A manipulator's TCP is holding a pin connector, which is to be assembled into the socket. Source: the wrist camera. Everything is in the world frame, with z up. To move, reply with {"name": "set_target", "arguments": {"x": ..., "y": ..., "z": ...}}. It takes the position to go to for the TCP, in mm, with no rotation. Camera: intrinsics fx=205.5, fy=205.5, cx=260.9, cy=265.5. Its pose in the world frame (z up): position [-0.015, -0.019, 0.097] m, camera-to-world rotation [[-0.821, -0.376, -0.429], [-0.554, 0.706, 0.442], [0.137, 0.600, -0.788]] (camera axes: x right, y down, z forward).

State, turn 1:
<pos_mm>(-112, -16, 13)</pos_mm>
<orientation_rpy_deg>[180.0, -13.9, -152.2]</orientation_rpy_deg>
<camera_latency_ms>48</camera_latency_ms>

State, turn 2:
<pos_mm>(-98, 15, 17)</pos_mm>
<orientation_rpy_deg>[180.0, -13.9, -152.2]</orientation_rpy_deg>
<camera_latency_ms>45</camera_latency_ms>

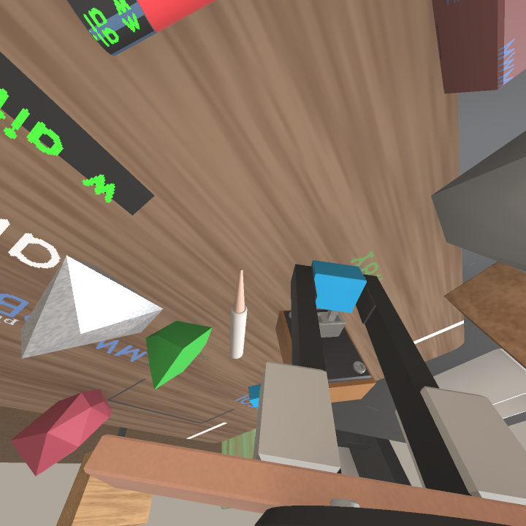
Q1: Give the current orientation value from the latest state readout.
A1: [180.0, -13.9, -152.2]
